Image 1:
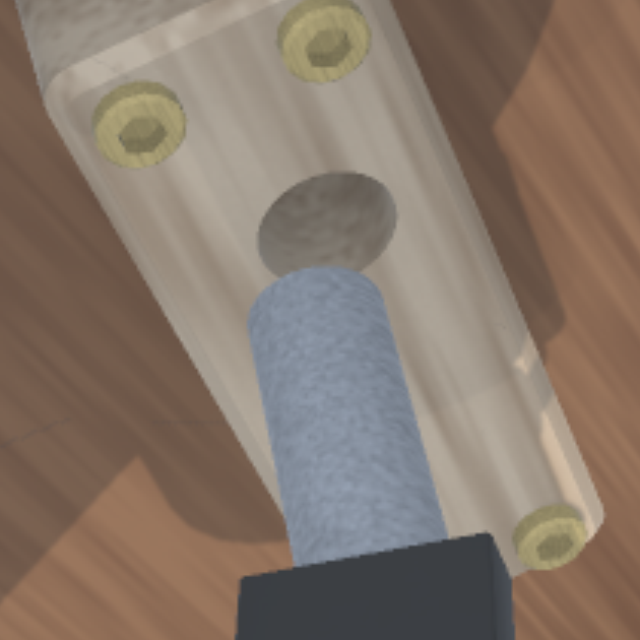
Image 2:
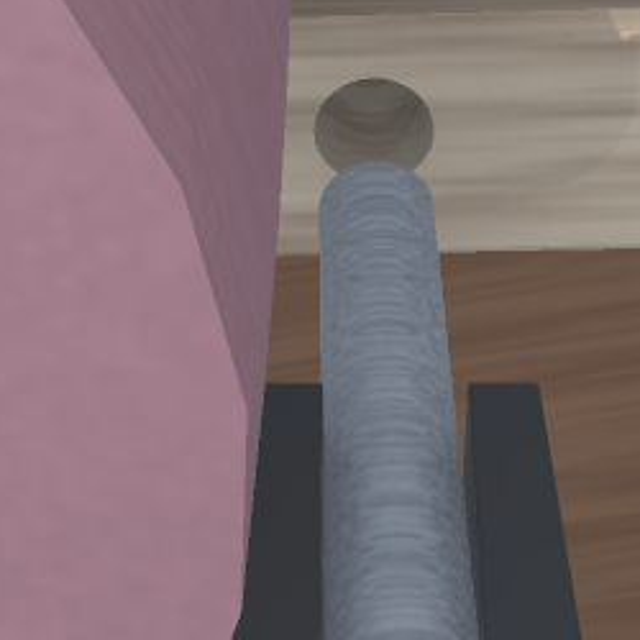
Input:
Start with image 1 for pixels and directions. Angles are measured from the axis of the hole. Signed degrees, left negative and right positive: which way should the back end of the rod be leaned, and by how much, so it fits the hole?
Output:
+6°
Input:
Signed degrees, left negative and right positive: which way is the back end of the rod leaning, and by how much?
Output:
-6°
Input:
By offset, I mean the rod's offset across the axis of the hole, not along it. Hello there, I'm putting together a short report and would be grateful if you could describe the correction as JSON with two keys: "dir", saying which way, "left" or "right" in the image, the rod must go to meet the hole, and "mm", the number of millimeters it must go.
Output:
{"dir": "right", "mm": 3}
